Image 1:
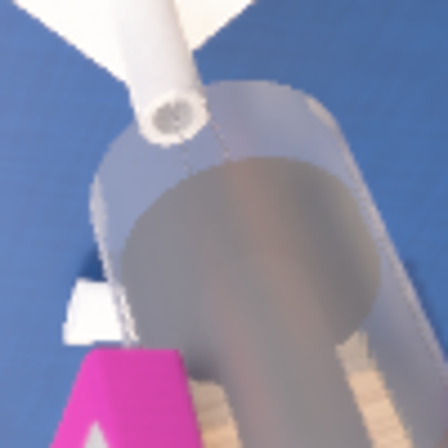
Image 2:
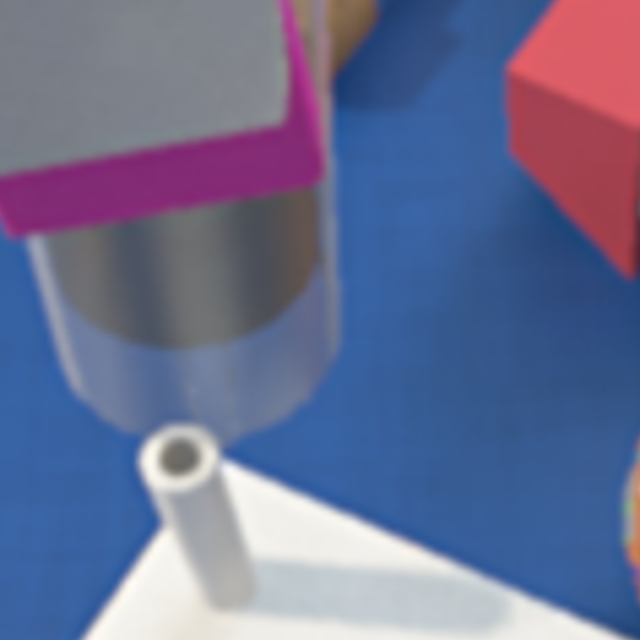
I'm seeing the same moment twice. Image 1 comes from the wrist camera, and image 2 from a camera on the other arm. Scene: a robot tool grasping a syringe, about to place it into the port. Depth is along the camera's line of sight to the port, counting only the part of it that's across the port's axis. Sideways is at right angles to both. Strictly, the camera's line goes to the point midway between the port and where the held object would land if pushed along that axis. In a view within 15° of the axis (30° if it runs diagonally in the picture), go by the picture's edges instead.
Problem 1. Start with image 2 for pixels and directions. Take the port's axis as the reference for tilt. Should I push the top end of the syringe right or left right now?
Left
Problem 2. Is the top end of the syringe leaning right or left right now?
Right
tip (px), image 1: x=186, y=99
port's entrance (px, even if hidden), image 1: x=174, y=118
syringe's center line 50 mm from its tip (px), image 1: x=306, y=445
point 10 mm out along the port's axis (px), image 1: x=193, y=181
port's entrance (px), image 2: x=179, y=457
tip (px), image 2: x=218, y=435
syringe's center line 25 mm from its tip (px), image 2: x=187, y=247
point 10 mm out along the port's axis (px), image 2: x=155, y=395
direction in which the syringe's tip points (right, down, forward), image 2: [-0.04, 0.55, 0.83]
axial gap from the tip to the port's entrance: 2 mm
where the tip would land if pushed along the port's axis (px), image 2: x=222, y=448
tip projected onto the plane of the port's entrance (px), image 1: x=181, y=86
